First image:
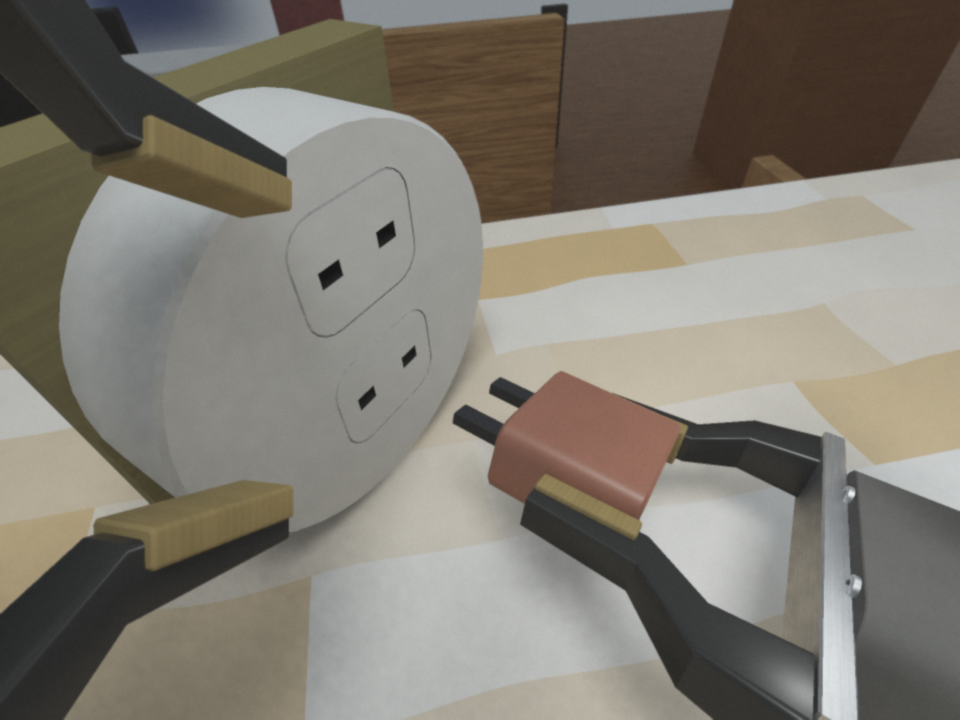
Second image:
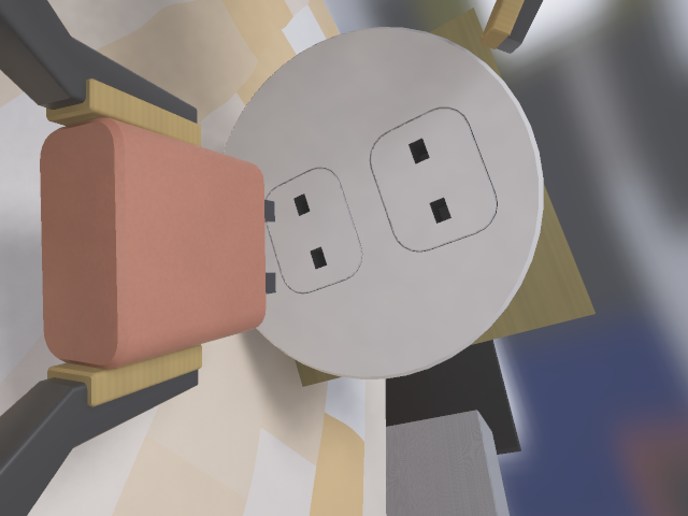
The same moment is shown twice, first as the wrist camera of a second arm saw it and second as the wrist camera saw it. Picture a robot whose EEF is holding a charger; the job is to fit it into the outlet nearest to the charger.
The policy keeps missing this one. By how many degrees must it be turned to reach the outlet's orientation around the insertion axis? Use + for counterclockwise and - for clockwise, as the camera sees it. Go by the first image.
19°
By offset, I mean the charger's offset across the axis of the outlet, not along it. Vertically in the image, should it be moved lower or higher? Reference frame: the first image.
Lower
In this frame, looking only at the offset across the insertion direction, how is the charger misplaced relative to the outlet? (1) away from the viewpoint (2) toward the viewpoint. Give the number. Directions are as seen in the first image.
1
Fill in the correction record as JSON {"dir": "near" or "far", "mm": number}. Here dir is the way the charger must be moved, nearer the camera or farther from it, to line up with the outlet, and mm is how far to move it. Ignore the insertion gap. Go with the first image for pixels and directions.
{"dir": "near", "mm": 3.9}
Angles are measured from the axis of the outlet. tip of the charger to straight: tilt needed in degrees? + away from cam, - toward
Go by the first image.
+2°
